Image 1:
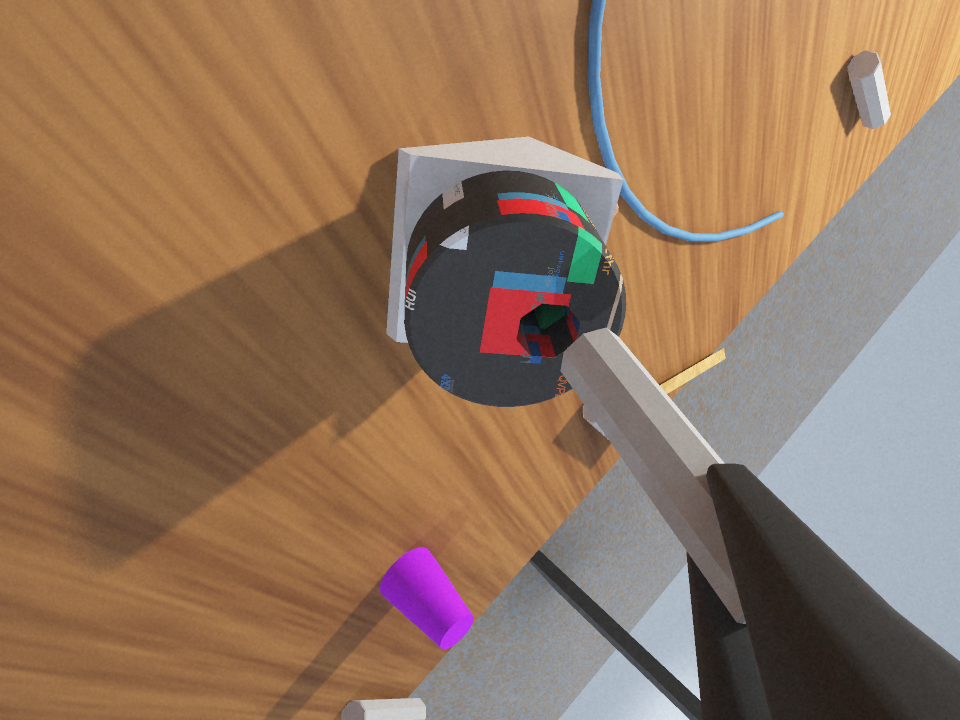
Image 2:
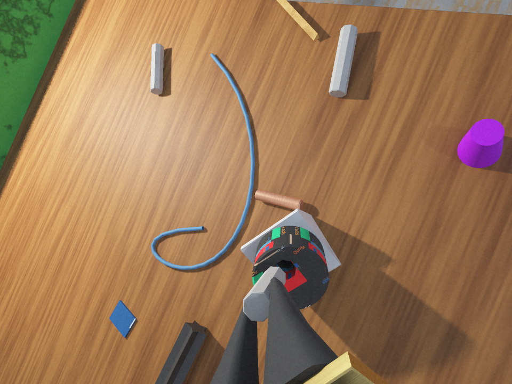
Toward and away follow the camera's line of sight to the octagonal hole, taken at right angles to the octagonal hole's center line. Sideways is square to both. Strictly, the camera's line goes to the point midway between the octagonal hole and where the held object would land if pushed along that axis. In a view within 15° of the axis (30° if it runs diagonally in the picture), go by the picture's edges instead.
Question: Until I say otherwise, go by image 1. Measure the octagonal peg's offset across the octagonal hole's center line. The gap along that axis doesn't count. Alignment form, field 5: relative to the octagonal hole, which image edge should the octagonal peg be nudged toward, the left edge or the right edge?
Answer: Left edge

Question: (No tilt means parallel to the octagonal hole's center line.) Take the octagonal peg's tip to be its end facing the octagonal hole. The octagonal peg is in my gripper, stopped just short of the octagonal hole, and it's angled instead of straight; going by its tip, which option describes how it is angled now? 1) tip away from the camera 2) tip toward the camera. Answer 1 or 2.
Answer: 2

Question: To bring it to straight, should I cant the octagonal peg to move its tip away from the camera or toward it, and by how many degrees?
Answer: Tip away from the camera, 16°

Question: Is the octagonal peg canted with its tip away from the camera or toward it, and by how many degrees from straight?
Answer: Tip toward the camera, 16°

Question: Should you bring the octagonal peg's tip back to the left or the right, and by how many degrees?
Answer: The right, 13°
